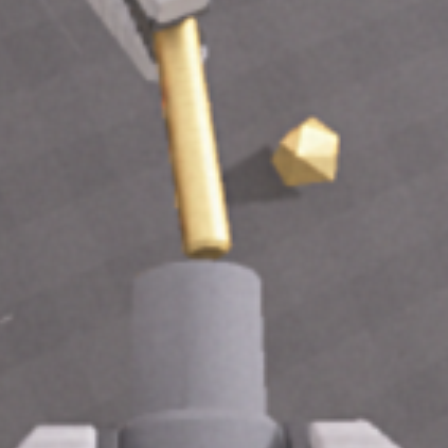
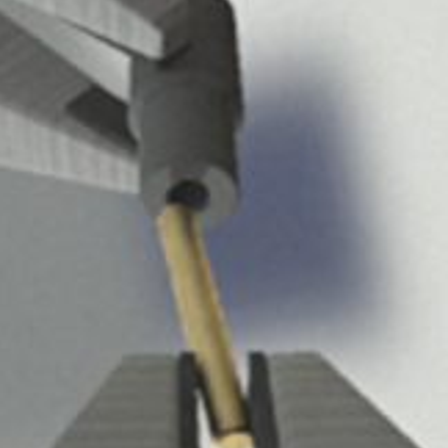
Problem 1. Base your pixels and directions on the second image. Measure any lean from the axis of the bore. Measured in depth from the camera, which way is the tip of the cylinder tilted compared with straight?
Away from the camera
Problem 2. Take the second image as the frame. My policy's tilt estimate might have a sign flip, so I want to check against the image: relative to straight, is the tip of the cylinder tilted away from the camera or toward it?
The tip is tilted away from the camera.
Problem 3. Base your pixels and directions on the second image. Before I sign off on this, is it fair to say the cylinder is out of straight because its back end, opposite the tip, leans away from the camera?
No
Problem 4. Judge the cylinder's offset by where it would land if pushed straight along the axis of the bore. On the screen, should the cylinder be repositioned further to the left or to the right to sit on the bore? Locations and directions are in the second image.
It should be repositioned further to the right.
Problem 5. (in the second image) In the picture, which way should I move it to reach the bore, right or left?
right
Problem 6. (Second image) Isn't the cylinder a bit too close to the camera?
No
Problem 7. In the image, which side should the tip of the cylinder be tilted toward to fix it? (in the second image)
Right
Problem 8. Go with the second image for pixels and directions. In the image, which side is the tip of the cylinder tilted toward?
Left
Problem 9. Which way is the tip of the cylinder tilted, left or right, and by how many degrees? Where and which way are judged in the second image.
Left, 8.9 degrees
